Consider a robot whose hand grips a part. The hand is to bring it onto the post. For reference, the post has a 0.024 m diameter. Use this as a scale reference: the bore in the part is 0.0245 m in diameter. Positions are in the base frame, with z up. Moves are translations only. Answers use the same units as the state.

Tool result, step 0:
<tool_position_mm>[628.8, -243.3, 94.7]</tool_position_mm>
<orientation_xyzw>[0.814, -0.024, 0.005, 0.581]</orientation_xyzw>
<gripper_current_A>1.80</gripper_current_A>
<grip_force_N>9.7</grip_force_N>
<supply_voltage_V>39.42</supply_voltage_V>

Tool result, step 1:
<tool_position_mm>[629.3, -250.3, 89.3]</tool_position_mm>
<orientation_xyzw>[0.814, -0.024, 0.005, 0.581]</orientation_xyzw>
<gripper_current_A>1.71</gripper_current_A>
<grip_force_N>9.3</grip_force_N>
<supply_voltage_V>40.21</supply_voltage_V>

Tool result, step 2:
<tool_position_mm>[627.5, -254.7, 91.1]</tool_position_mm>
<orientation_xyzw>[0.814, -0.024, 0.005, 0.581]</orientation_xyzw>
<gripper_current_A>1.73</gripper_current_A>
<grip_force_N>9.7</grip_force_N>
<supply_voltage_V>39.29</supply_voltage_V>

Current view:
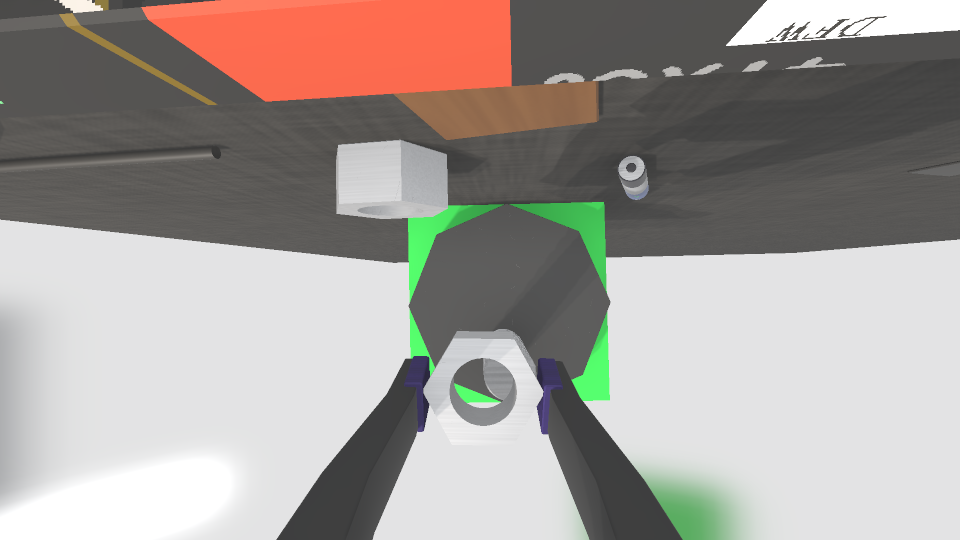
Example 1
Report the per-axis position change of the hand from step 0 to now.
[-1.3, -11.4, -3.6]

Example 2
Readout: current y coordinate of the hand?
-254.7
